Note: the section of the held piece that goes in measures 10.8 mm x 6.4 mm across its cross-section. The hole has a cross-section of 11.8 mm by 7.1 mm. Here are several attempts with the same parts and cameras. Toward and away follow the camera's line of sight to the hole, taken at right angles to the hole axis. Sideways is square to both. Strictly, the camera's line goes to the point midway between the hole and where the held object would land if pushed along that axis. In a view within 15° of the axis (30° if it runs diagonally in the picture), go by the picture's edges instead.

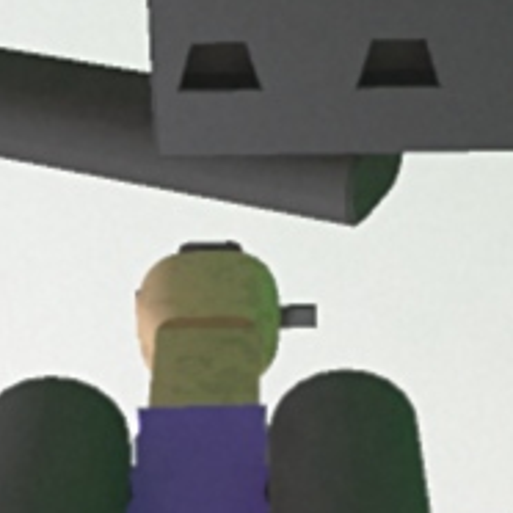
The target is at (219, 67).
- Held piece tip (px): (211, 258)
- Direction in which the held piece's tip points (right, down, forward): [-0.03, -0.44, 0.90]

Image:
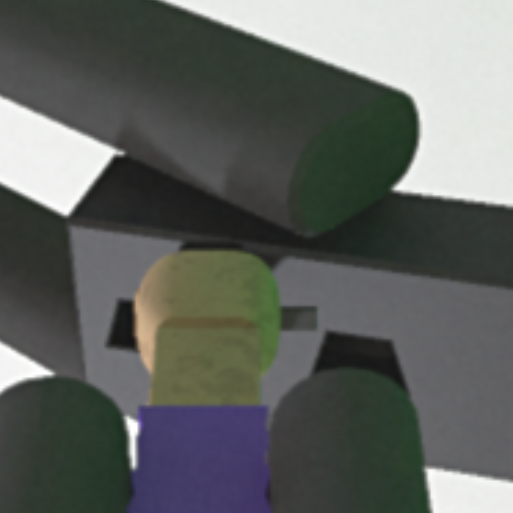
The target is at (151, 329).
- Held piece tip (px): (211, 258)
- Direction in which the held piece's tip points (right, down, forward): [-0.03, -0.44, 0.90]

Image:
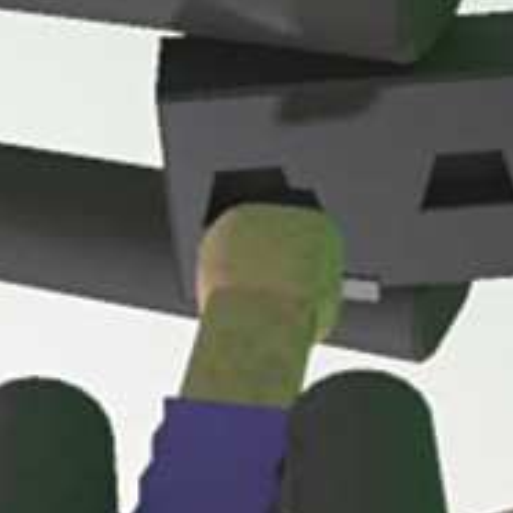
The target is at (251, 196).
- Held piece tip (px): (290, 203)
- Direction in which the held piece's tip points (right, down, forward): [0.15, -0.59, 0.79]
